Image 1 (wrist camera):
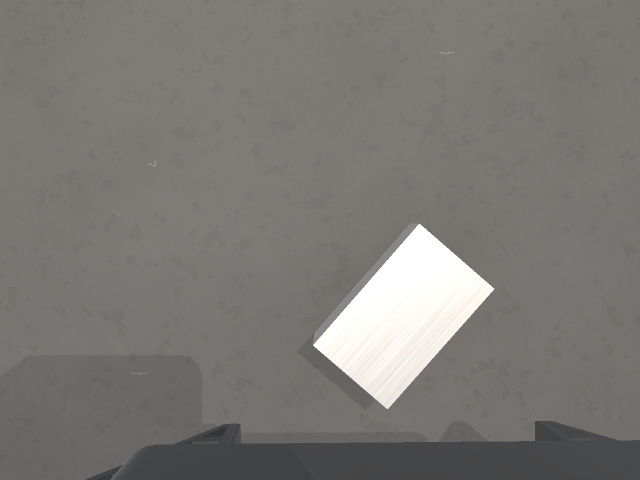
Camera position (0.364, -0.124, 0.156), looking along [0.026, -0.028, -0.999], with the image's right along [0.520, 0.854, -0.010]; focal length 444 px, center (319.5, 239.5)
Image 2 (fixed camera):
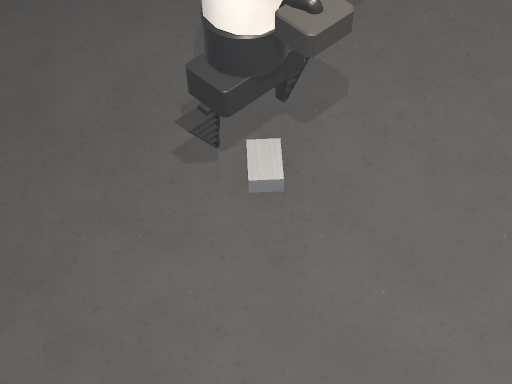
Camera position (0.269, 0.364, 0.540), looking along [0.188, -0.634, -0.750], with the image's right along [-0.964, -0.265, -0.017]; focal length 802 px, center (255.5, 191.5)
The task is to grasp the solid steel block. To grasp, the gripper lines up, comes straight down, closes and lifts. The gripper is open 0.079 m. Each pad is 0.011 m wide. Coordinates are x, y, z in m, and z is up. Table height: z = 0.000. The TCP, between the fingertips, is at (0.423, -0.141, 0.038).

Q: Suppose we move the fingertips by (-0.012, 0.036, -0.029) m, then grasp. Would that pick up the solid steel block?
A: No.

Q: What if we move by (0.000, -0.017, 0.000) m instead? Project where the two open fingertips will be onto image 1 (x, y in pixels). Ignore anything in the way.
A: (186, 475) and (478, 473)
